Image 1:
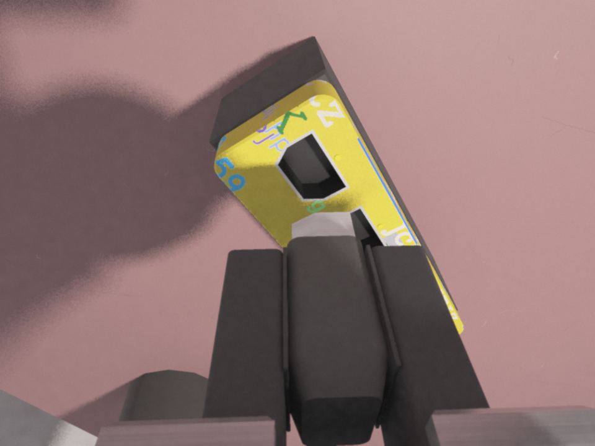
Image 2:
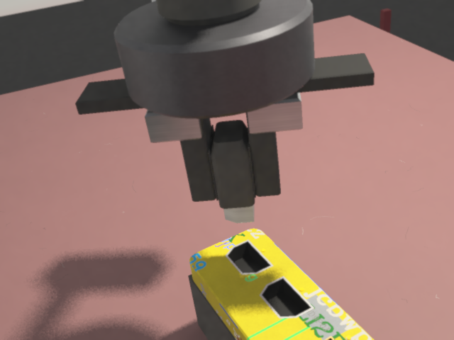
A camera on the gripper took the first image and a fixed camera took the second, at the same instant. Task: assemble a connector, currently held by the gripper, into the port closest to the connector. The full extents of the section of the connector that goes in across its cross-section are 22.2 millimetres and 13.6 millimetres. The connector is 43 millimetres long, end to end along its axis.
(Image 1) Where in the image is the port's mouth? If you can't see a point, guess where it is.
(310, 172)
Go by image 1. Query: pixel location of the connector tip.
(319, 246)
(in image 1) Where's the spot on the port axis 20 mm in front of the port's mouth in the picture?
(315, 210)
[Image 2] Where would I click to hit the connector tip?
(240, 208)
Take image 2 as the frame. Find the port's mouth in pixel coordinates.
(247, 258)
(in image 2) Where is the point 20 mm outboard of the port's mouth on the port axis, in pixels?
(243, 228)
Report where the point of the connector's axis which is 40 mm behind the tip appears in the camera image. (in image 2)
(229, 136)
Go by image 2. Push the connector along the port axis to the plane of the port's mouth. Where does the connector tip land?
(246, 260)
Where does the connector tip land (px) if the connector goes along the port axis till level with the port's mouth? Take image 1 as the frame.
(309, 175)
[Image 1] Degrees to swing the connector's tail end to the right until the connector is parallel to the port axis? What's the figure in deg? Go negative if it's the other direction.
1
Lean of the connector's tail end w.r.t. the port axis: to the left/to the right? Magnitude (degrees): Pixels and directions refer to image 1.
Left, 1 deg
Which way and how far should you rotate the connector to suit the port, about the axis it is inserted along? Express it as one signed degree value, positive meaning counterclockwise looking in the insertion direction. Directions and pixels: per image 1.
+31°
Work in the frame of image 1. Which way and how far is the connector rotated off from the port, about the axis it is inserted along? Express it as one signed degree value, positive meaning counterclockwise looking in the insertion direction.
-31°
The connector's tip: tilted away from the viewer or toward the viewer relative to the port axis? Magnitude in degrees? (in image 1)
0 deg
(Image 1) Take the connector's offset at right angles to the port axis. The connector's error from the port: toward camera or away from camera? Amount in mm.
Away from camera, 1.3 mm.
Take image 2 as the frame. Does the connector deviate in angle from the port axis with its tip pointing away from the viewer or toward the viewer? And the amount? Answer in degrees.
0 deg
